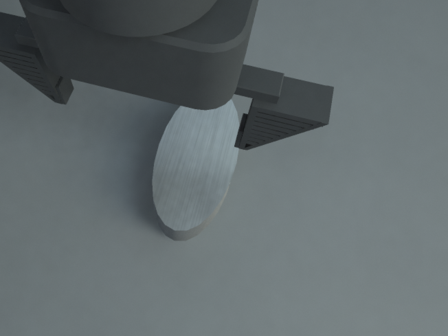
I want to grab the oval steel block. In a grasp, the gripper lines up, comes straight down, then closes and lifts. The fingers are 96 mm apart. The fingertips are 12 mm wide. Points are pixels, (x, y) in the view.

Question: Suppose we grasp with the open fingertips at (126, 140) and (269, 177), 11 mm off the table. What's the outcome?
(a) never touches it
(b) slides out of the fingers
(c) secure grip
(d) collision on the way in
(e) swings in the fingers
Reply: c
